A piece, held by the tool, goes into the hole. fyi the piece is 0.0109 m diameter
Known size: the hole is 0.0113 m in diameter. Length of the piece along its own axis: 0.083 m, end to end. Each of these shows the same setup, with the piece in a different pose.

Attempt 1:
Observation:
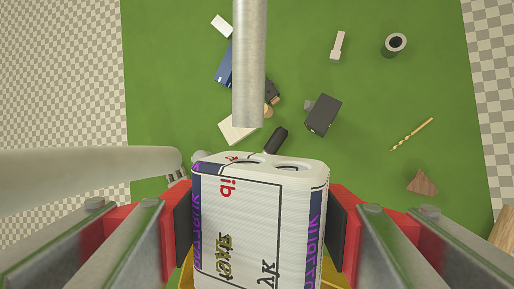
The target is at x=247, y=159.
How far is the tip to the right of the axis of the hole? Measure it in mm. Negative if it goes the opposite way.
0
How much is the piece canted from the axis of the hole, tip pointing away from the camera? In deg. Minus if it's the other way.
0
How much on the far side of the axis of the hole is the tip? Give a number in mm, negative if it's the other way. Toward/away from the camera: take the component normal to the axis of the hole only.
0
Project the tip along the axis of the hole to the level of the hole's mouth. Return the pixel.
x=247, y=159

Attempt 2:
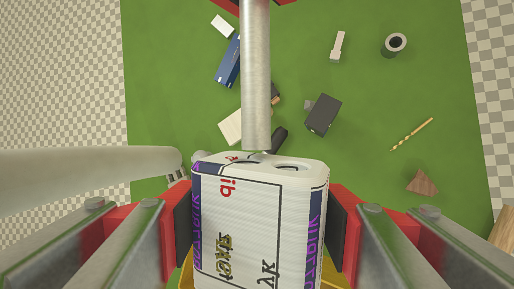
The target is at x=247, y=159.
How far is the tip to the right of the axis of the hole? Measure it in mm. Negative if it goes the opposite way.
3
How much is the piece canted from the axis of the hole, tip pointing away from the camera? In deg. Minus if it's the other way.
-7
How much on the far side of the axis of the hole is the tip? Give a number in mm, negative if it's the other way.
4
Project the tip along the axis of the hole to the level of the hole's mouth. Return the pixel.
x=256, y=157

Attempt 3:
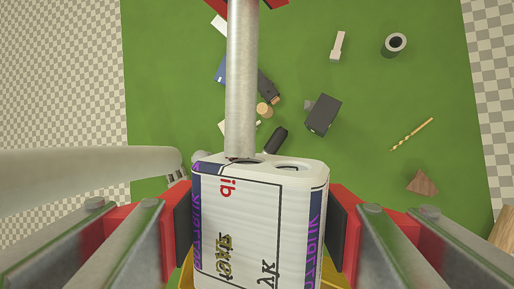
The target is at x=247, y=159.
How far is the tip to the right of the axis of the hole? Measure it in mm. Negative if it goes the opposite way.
-3
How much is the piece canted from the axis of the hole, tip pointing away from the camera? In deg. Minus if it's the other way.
-7
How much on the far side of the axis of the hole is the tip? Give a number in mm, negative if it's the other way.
0
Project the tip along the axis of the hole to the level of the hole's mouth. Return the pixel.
x=239, y=159

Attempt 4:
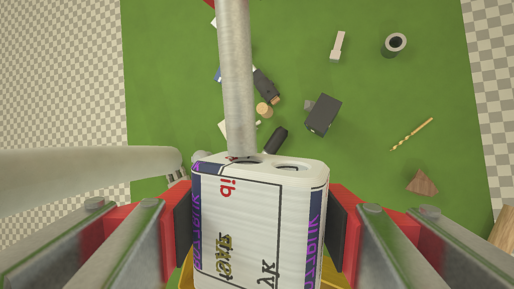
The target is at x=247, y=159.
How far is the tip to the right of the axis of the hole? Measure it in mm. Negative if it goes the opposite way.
-2
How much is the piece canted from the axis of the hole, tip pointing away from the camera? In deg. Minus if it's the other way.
4
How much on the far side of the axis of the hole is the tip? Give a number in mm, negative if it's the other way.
5
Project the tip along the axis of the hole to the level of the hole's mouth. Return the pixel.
x=242, y=156

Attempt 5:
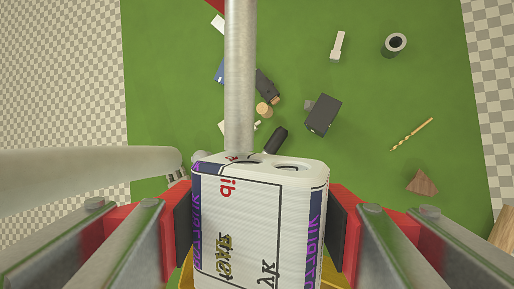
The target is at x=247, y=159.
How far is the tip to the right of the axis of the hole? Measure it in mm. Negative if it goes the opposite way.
-3
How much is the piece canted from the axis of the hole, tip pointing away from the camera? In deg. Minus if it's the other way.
0
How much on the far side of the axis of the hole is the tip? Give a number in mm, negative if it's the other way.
5
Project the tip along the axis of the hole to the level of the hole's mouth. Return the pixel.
x=238, y=156

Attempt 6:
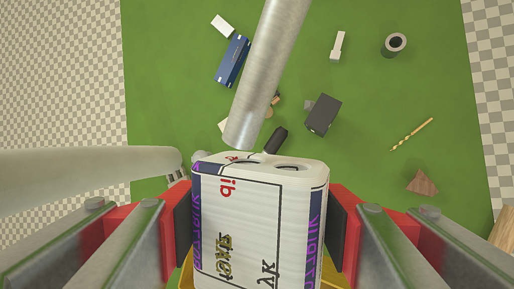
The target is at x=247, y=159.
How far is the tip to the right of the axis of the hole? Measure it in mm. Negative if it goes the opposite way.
-3
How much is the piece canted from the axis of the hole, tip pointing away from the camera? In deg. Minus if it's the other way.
17
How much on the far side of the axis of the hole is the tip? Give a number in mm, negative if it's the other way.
-4
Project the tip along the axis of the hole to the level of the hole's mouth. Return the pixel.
x=237, y=162
